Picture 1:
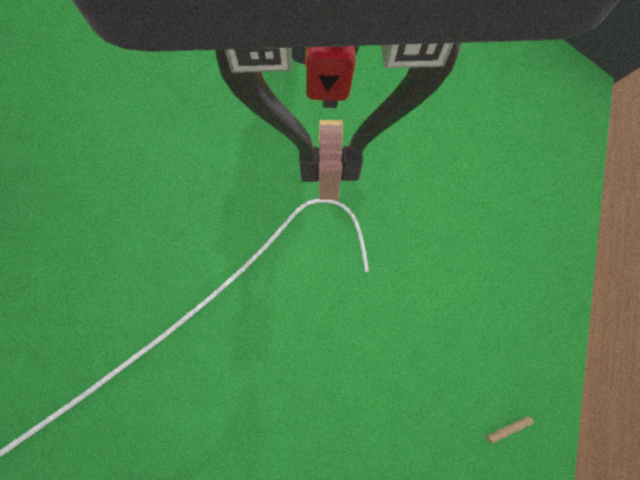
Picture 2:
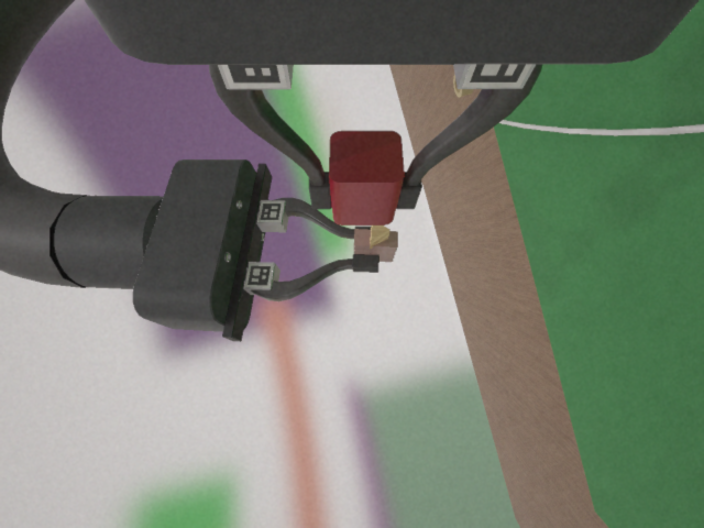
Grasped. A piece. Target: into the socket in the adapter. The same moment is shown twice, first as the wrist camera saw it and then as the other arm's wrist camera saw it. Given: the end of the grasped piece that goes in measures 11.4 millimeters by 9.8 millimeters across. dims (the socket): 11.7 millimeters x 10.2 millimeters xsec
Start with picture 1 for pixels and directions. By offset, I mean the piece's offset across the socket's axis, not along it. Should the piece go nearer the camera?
Yes
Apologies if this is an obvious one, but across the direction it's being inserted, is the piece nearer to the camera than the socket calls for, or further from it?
further
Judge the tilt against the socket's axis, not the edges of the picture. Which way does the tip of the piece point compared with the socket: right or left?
Right
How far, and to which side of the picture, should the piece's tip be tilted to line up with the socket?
4° to the left
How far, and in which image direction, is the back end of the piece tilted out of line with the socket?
4° to the left
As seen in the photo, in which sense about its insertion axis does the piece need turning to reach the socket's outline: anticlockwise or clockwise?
clockwise
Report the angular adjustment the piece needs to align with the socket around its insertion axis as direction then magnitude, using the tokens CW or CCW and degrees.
CW 4
